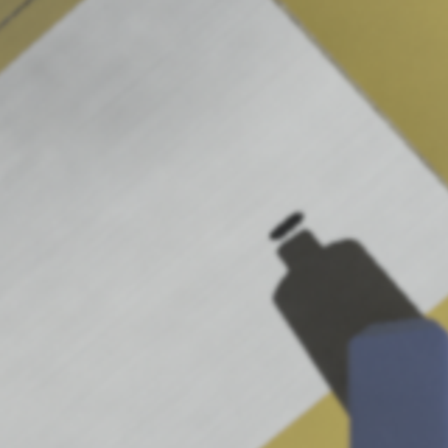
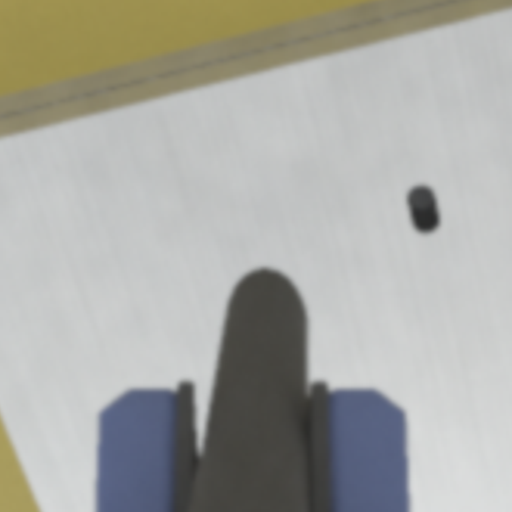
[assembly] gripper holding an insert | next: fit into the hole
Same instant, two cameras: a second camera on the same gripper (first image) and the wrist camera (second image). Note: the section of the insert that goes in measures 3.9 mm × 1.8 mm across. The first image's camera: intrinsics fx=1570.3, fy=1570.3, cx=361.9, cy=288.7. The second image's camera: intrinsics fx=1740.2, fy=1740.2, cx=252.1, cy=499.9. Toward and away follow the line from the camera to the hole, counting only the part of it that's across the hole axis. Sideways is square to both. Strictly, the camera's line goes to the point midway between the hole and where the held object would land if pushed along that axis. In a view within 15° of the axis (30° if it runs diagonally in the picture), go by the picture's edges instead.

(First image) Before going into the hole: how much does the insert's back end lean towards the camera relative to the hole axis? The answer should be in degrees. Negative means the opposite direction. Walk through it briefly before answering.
Tip at (293, 242)
10 mm back along its center line: (346, 311)
If it were straight, that would be at (343, 317)
The difference has a component of 2.8 px nearer to the camera
At about 6.45 px/mm, that's 2.8 / 6.45 = 0.4 mm
Its back end leans asin(0.4 / 10) = 2° that way, so its tip points further from the camera
=> 2
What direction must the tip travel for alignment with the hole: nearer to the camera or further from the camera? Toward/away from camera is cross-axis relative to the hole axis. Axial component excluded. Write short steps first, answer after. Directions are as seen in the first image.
The first image: tip at (293, 242), hole at (286, 226)
The second image: tip at (269, 298), hole at (423, 209)
Let g be the gap along the axis, d the offset away from the first image's camera, and s the offset to the right in the first image
s ≈ -0.3 mm
In the first image it looks 1.5 mm out along the axis: 0.78 g + 0.62 d = 1.5
In the second image it looks -12.5 mm across the axis (right is positive): 0.99 d + 0.13 s = -12.5
Solving: g = 11.9 mm, d = -12.6 mm
=> Further
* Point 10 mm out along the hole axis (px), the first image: (330, 292)
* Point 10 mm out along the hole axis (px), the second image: (434, 269)
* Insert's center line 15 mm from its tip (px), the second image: (260, 397)
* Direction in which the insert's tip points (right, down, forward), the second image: [0.05, -0.55, 0.83]
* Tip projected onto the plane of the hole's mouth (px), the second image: (268, 225)
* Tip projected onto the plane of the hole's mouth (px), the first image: (239, 160)
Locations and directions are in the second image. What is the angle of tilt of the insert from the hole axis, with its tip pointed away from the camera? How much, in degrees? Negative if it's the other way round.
3
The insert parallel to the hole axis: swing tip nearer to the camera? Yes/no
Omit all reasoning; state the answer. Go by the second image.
Yes
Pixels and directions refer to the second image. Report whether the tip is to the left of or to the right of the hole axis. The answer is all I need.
Left
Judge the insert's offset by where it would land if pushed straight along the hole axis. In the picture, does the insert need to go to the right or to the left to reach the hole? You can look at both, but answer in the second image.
It needs to go to the right.
